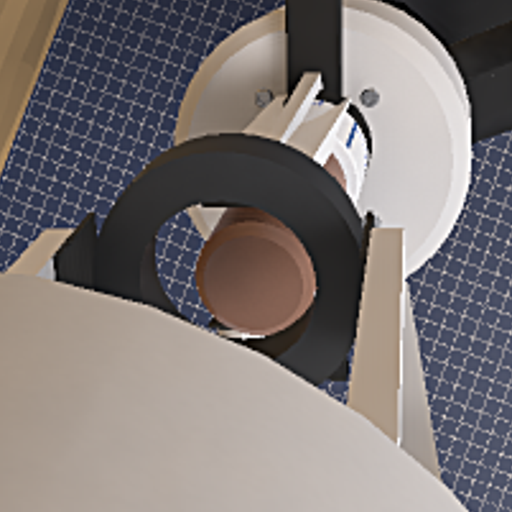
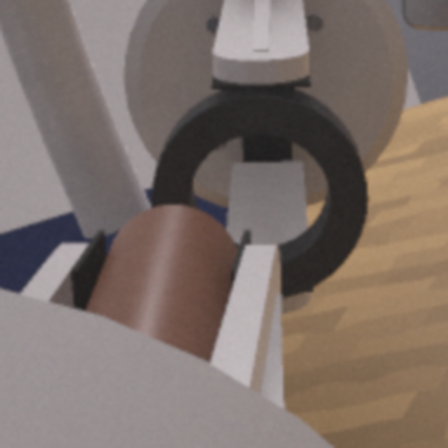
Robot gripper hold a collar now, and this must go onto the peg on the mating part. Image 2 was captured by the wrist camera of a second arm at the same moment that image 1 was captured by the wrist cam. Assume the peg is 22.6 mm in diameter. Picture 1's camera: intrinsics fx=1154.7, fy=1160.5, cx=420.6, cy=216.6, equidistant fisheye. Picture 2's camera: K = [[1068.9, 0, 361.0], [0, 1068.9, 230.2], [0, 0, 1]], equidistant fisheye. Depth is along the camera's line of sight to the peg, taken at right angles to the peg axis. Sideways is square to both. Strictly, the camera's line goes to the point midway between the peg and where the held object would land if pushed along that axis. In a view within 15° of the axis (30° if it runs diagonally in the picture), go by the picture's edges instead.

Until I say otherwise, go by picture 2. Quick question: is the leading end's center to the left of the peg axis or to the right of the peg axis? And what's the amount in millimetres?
right, 14 mm
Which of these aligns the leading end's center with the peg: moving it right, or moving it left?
left
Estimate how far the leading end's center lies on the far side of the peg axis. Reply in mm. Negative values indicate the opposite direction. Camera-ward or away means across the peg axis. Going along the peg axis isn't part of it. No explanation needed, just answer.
-5
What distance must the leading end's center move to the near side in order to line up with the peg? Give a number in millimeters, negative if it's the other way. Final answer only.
-5
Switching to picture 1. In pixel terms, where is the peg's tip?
(252, 283)
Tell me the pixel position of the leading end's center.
(238, 261)
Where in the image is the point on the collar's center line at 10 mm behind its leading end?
(227, 285)
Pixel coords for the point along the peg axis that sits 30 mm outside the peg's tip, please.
(220, 356)
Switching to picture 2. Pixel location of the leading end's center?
(259, 202)
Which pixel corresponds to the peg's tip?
(175, 264)
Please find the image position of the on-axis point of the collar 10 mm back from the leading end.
(260, 185)
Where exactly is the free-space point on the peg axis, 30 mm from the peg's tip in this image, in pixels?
(188, 210)
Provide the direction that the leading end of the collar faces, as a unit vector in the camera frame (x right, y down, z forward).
[0.08, 0.36, -0.93]
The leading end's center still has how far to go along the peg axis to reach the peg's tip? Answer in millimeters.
25 mm
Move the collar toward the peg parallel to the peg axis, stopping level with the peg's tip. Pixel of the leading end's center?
(258, 246)
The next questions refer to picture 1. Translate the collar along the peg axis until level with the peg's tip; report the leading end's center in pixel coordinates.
(264, 209)
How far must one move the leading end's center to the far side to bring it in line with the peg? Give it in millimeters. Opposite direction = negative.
14
